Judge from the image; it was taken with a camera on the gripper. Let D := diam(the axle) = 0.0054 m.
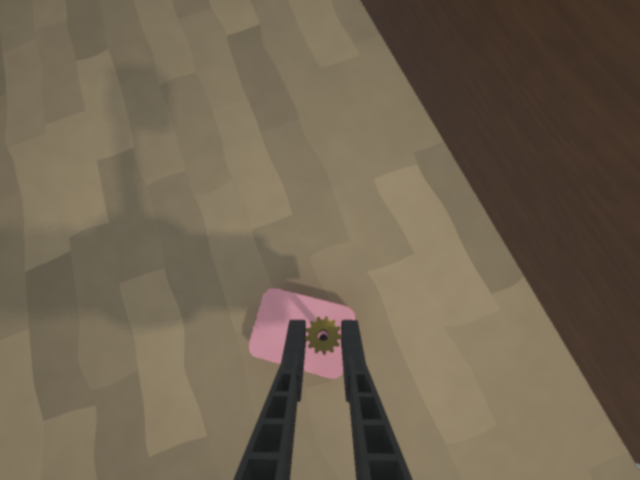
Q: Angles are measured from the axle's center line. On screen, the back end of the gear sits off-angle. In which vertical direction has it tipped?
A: Up
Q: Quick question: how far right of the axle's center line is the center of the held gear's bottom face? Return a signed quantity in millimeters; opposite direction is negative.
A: 0
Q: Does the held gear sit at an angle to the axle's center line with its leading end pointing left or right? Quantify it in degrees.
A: left, 3°
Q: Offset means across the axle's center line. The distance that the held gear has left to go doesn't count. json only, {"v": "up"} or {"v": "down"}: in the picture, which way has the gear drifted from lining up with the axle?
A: {"v": "up"}
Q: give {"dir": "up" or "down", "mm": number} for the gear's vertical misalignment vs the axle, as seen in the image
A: {"dir": "up", "mm": 1}
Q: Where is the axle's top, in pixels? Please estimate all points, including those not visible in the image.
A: (323, 338)
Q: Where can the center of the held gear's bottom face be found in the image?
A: (323, 336)
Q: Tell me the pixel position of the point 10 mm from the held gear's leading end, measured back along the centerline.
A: (323, 335)
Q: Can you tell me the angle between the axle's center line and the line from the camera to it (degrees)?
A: 4°
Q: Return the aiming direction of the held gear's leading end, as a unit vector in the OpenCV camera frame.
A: [0.01, 0.35, 0.94]
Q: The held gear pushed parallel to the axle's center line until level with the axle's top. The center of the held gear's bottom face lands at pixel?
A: (323, 336)
